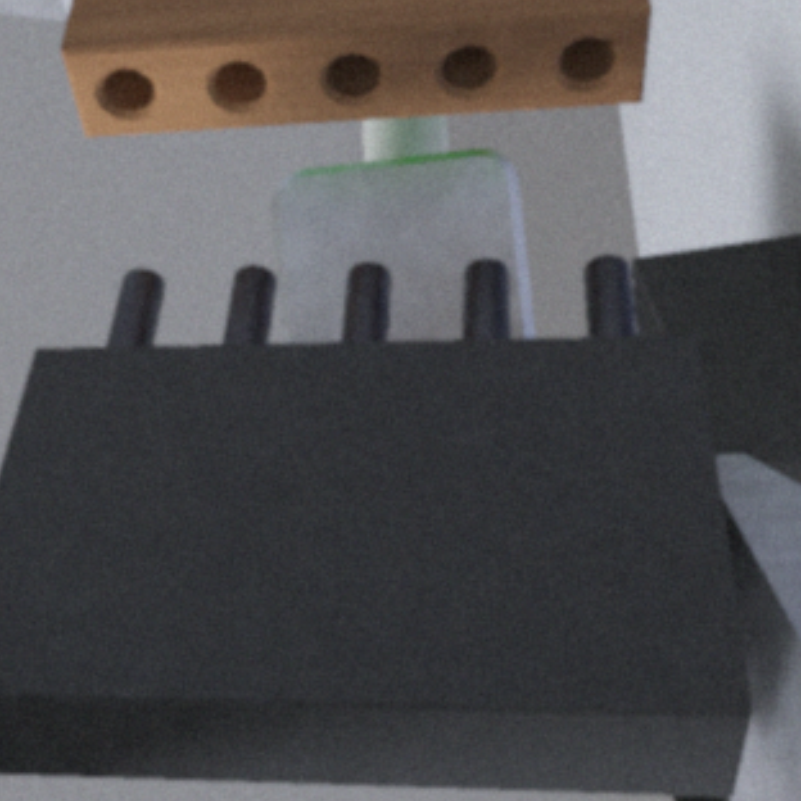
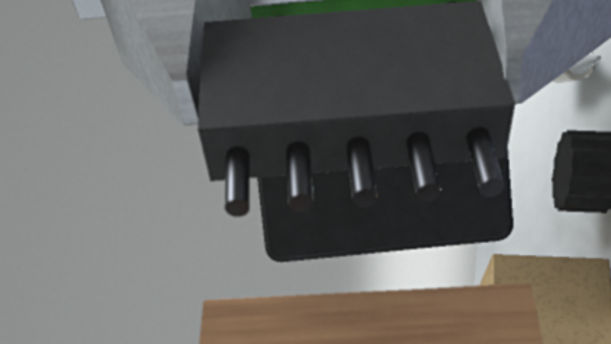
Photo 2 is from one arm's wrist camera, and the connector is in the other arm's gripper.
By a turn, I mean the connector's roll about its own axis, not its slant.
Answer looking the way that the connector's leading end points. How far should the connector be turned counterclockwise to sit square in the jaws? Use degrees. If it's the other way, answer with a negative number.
-4
